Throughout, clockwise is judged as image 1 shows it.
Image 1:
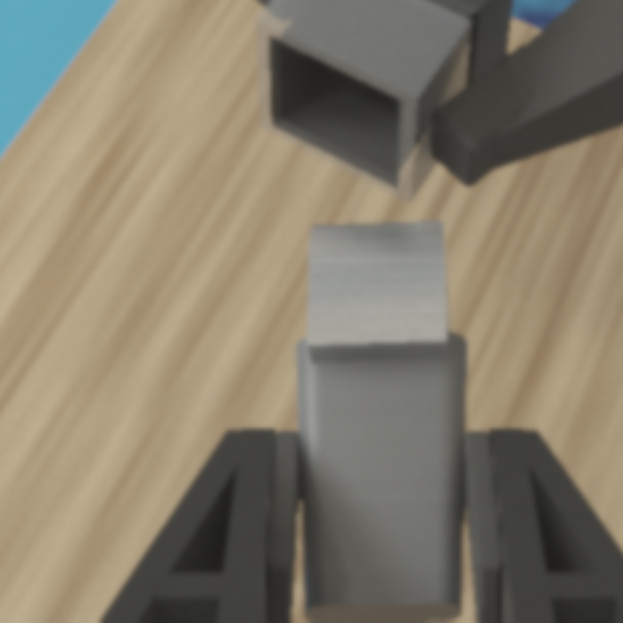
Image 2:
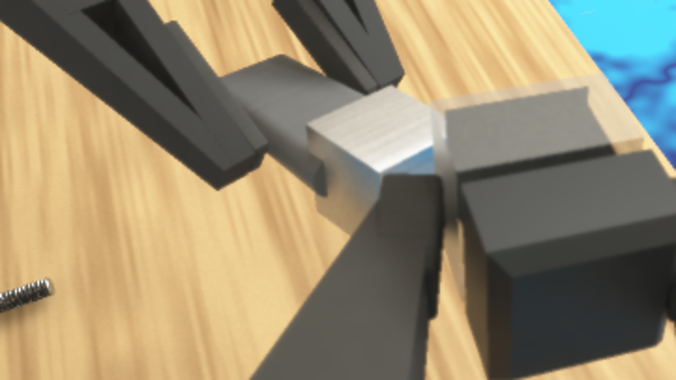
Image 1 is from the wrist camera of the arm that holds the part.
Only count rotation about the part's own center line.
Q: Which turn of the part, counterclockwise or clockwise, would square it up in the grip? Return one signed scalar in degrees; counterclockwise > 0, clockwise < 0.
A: -4
